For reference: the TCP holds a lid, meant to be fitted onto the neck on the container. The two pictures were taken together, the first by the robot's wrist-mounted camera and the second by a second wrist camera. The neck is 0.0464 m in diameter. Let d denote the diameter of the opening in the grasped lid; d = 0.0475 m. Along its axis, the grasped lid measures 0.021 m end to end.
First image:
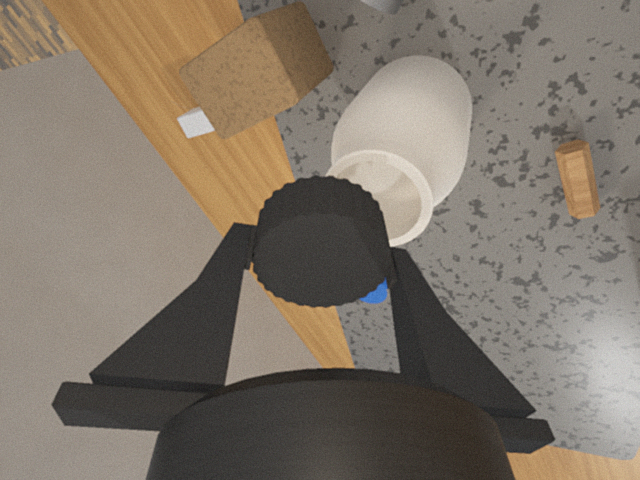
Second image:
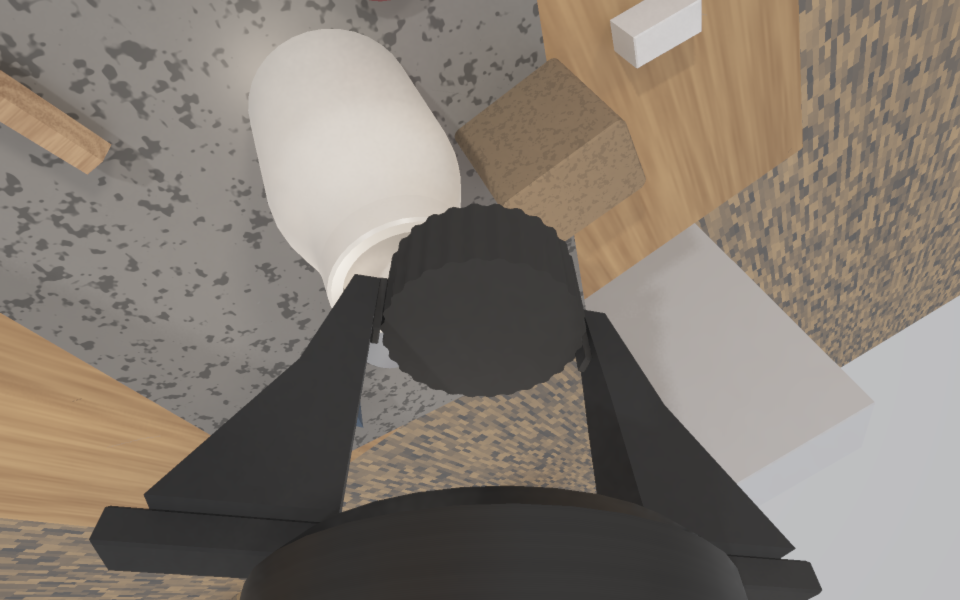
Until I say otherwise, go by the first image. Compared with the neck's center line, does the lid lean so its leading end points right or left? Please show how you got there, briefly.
Leading end at (320, 227)
20 mm back along its center line: (321, 264)
If it were straight, that would be at (302, 258)
The difference has a component of 19.4 px right
At about 2.7 px/mm, that's 19.4 / 2.7 = 7.2 mm
Its rear end leans asin(7.2 / 20) = 21° that way, so its leading end points left
Answer: Left
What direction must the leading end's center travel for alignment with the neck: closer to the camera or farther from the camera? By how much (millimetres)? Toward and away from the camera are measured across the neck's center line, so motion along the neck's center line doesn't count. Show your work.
The first image: leading end at (320, 227), neck at (374, 203)
The second image: leading end at (481, 280), neck at (407, 281)
Let g be the gap along the axis, d the offset away from the first image's camera, and s the offset to the right in the first image
s ≈ -15.0 mm
In the first image it looks 17.4 mm out along the axis: 0.57 g + 0.82 d + 0.07 s = 17.4
In the second image it looks 7.7 mm out along the axis: 0.73 g - 0.59 d - 0.33 s = 7.7
Solving: g = 14.1 mm, d = 12.7 mm
Answer: 12.7 mm closer
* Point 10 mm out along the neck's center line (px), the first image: (368, 216)
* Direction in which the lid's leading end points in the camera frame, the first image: [-0.02, -0.69, 0.72]
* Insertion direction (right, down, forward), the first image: [0.34, -0.60, 0.73]
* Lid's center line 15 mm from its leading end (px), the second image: (483, 319)
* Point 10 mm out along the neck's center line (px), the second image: (417, 305)
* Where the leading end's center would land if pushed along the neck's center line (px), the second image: (464, 248)
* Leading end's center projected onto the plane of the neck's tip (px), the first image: (331, 209)
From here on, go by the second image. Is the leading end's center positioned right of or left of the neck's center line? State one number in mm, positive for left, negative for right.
-19.6
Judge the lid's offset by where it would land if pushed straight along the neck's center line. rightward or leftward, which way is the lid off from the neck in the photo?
rightward
